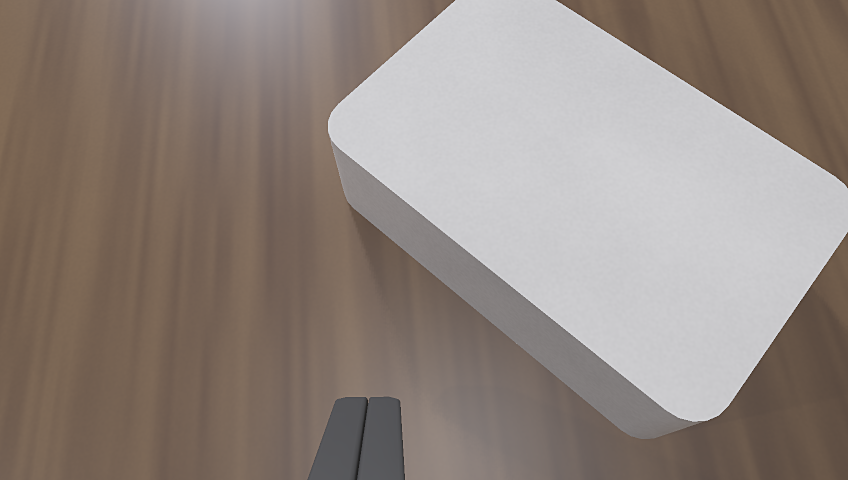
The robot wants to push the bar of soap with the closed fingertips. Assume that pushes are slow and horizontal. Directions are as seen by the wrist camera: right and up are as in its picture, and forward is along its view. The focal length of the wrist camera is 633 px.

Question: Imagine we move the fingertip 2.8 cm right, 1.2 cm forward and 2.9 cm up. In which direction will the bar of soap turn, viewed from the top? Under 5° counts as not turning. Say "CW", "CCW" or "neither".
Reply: neither

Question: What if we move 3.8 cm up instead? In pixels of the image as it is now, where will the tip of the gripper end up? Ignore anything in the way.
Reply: (368, 179)

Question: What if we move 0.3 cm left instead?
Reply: (348, 406)

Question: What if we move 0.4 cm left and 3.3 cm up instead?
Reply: (343, 210)
